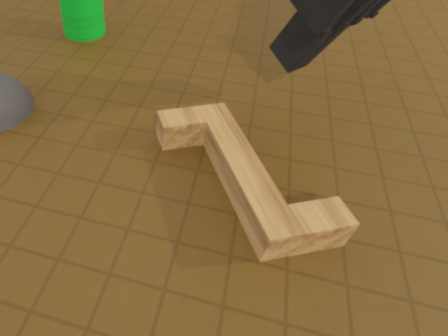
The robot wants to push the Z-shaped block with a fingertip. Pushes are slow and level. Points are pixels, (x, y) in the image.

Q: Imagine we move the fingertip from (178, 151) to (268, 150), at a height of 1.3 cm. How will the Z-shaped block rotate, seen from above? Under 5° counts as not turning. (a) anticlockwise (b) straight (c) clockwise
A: c
